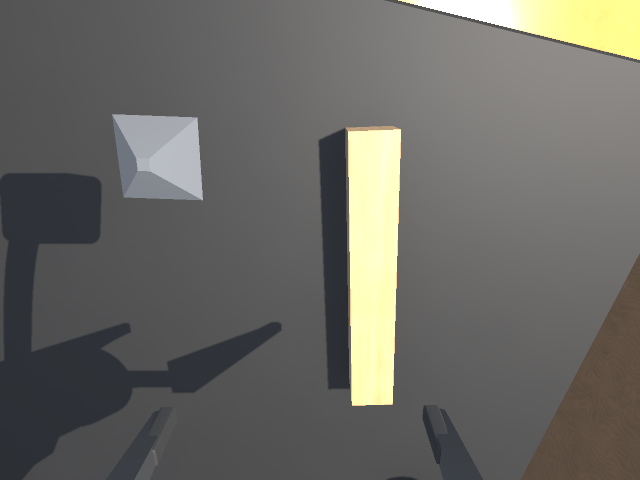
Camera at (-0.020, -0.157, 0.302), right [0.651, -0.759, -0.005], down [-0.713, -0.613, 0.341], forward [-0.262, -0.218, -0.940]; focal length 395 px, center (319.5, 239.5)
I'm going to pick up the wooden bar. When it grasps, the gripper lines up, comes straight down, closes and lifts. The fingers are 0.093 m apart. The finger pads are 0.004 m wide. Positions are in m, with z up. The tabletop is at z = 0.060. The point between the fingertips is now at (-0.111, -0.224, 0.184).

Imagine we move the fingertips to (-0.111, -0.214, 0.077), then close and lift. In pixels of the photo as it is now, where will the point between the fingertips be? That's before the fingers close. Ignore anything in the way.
(295, 276)

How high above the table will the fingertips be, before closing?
0.017 m

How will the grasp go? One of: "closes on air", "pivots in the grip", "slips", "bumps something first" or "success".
bumps something first

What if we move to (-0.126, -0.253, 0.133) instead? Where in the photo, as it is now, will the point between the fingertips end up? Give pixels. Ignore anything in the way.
(329, 385)

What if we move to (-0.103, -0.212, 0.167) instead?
(290, 354)
